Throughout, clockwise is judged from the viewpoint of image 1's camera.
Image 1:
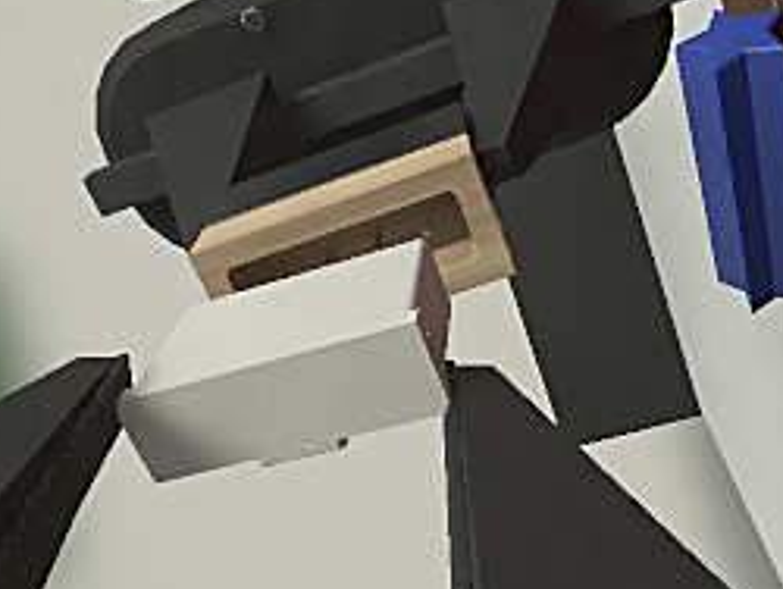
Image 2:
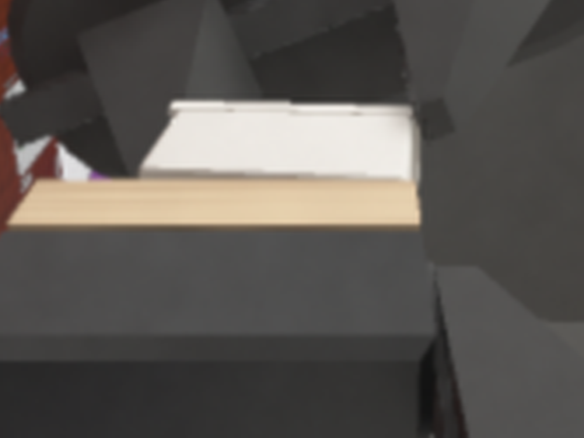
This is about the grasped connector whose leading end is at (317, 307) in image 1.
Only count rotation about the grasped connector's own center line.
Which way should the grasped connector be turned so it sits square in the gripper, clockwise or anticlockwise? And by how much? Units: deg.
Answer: clockwise, 21.3°
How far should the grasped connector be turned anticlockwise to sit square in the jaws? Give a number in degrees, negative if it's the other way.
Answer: -21.3
